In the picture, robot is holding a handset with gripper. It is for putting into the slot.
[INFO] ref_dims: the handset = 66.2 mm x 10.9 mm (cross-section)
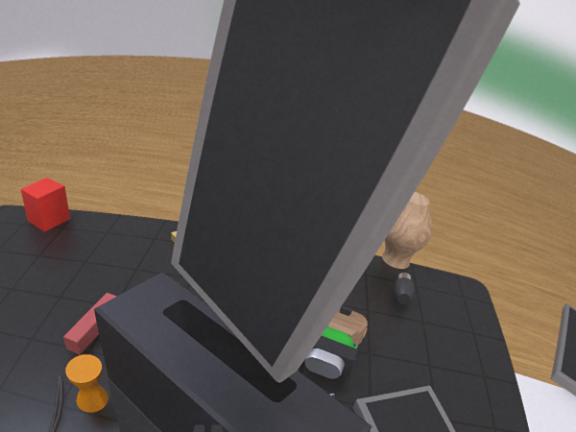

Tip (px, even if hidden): x=230, y=314
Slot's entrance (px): x=225, y=346
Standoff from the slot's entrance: 19 mm
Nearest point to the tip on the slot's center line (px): x=228, y=311
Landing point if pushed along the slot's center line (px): x=227, y=348

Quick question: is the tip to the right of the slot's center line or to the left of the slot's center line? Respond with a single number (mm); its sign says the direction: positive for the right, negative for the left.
1

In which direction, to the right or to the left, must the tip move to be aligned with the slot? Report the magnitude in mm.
Left, 1 mm

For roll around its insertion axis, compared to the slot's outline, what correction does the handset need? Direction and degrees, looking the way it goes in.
Counterclockwise 4°

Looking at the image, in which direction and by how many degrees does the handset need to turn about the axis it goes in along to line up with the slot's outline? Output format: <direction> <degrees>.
counterclockwise 4

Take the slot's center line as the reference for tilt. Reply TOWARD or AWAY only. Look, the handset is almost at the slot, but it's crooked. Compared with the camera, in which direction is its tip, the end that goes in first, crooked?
AWAY

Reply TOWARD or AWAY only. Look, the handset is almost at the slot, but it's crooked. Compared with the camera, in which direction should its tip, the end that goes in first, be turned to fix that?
TOWARD

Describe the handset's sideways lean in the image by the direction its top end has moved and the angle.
Right, 10°

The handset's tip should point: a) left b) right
b

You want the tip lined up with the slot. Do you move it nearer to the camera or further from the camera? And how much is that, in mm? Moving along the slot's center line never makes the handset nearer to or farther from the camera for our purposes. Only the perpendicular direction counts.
Further, 1 mm
